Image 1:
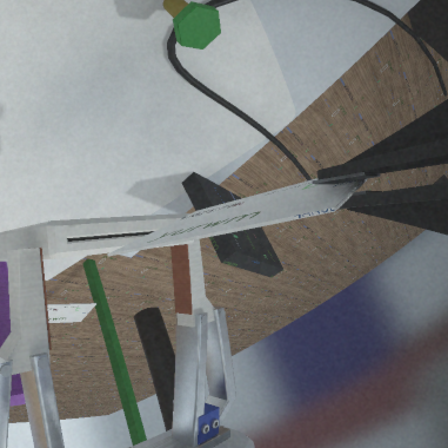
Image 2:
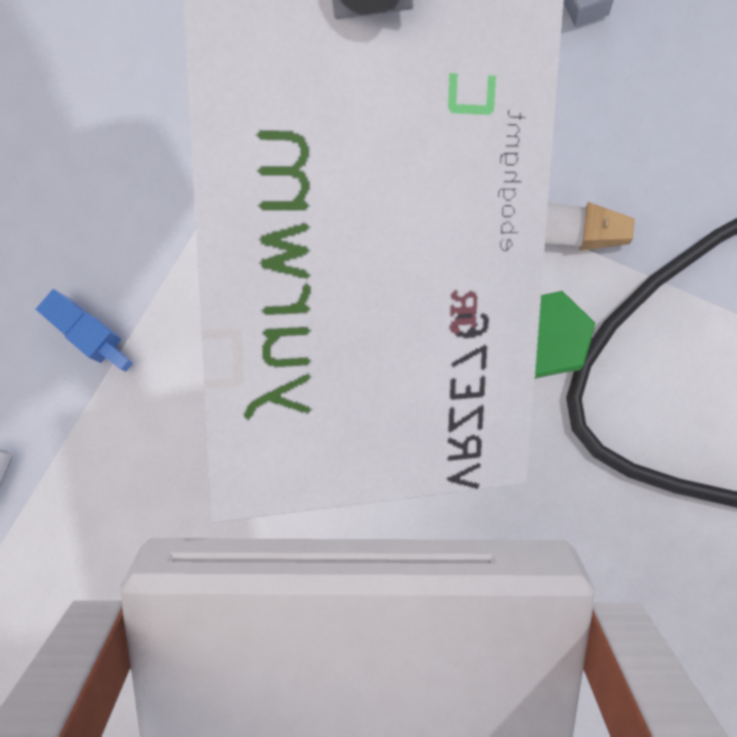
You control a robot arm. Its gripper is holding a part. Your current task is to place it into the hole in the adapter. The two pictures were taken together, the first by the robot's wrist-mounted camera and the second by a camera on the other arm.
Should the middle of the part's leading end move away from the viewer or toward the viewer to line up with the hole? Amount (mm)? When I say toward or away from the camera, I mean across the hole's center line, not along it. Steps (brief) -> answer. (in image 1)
Image 1: leading end at (157, 231), hole at (125, 234)
Image 2: leading end at (378, 501), hole at (332, 558)
Let g be the gap along the axis, d the offset away from image 1's camera, and s the offset downward in image 1
s ≈ 0.0 mm
In image 1 it looks 12.9 mm out along the axis: 0.62 g + 0.79 d = 12.9
In image 2 it looks 8.8 mm out along the axis: 0.8 g - 0.02 d - 0.59 s = 8.8
Solving: g = 11.2 mm, d = 7.5 mm
=> toward, 7.5 mm
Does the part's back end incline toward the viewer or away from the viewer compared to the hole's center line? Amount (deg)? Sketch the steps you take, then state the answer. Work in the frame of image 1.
Leading end at (157, 231)
50 mm back along its center line: (260, 206)
If it were straight, that would be at (262, 219)
The difference has a component of 0.1 px away from the viewer
At about 1.67 px/mm, that's 0.1 / 1.67 = 0.1 mm
Its back end leans asin(0.1 / 50) = 0° that way
=> 0 degrees
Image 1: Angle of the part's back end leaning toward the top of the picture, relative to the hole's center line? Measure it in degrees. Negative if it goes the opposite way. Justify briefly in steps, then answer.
Leading end at (157, 231)
50 mm back along its center line: (260, 206)
If it were straight, that would be at (262, 219)
The difference has a component of 13.3 px toward the top of the picture
At about 3.25 px/mm, that's 13.3 / 3.25 = 4.1 mm
Its back end leans asin(4.1 / 50) = 5° that way, so its leading end points toward the bottom of the picture
=> 5
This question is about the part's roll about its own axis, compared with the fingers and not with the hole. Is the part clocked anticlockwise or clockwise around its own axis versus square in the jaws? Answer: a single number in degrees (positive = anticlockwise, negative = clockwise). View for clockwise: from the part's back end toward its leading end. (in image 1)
15
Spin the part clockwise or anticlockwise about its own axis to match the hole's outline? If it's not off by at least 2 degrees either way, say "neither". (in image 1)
clockwise
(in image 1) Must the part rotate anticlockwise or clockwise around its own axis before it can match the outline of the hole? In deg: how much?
clockwise, 15 degrees
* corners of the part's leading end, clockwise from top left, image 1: (109, 252), (195, 211), (195, 213), (110, 255)
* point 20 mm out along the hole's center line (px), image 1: (158, 231)
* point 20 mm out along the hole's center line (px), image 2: (331, 453)
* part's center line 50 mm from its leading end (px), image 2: (383, 190)
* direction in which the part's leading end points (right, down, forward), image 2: [-0.01, 0.97, 0.25]
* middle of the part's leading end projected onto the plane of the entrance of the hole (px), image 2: (377, 557)
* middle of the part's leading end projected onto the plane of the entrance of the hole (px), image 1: (139, 233)
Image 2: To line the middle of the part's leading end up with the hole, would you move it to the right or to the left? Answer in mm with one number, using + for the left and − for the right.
7.7
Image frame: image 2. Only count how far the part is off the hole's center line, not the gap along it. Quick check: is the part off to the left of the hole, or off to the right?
It's off to the right.
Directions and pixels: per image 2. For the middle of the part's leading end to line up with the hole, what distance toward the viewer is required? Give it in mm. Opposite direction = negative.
0.1
